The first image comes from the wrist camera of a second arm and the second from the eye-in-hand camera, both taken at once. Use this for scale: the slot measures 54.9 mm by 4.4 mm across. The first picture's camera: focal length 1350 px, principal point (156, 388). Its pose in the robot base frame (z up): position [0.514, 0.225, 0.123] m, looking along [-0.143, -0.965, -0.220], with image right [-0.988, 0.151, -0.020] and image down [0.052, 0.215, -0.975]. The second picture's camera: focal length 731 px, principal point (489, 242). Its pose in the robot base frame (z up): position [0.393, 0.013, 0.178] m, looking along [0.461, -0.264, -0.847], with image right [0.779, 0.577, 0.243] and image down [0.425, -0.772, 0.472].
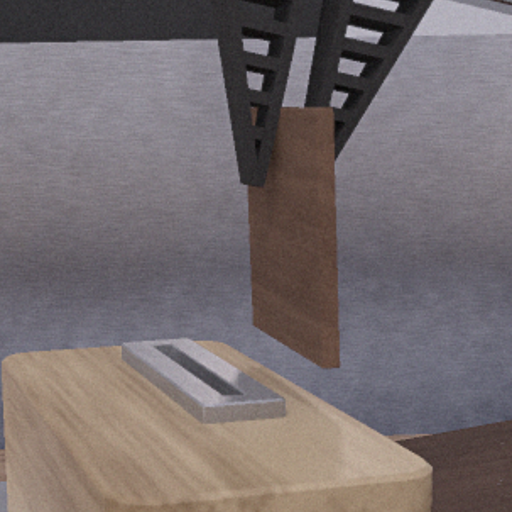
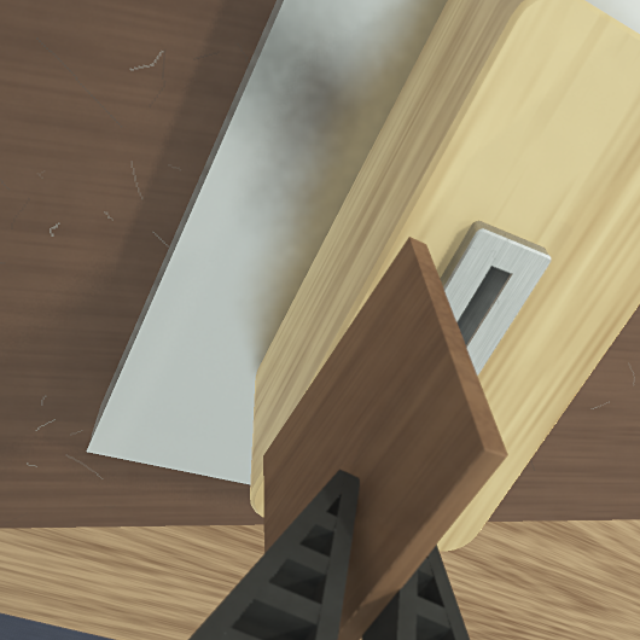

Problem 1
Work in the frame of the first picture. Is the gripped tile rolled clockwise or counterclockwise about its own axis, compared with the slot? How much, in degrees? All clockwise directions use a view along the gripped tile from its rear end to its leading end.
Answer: Clockwise, 4°

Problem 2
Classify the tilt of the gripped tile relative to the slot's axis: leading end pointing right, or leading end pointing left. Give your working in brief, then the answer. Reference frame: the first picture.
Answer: Leading end at (292, 345)
50 mm back along its center line: (284, 108)
If it were straight, that would be at (293, 108)
The difference has a component of 8.8 px left
At about 4.83 px/mm, that's 8.8 / 4.83 = 1.8 mm
Its rear end leans asin(1.8 / 50) = 2° that way, so its leading end points right
Answer: Right

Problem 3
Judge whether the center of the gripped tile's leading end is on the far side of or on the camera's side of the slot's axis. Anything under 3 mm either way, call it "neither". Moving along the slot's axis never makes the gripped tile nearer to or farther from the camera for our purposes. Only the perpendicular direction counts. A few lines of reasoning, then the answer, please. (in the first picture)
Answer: The first picture: leading end at (292, 345), slot at (195, 367)
The second picture: leading end at (340, 354), slot at (434, 379)
Let g be the gap along the axis, d the offset away from the first picture's camera, and s the offset to the right in the first picture
s ≈ 21.0 mm
In the first picture it looks 4.5 mm out along the axis: 0.98 g + 0.21 d - 0.01 s = 4.5
In the second picture it looks -15.2 mm across the axis (right is positive): -0.86 d - 0.52 s = -15.2
Solving: g = 3.7 mm, d = 5.0 mm
Answer: Far side

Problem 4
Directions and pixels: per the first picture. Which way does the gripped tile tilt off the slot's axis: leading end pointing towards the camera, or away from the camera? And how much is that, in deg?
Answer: 0°

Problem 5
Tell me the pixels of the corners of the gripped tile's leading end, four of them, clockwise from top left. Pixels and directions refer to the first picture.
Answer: (253, 326), (267, 324), (340, 367), (322, 369)

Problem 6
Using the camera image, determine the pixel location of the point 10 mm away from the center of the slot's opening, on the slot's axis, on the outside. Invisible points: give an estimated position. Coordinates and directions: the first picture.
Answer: (194, 321)

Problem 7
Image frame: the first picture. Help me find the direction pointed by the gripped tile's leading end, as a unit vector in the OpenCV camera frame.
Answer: [0.06, 0.98, 0.21]

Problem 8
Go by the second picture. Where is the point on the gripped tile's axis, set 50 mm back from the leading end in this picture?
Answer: (378, 599)

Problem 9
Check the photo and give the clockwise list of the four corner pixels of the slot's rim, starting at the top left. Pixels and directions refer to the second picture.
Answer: (491, 266), (511, 274), (383, 479), (364, 475)

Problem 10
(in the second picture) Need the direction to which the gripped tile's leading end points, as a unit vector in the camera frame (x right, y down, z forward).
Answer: [-0.26, -0.49, 0.83]

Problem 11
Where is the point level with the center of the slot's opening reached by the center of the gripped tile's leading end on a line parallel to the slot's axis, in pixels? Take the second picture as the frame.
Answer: (339, 342)

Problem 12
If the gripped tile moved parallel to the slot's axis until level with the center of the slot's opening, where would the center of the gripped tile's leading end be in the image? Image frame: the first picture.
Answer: (292, 362)

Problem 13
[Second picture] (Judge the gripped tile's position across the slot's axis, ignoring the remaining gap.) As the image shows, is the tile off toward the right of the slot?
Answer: No

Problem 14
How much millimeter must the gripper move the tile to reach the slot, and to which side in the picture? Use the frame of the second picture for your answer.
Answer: 16.4 mm to the right
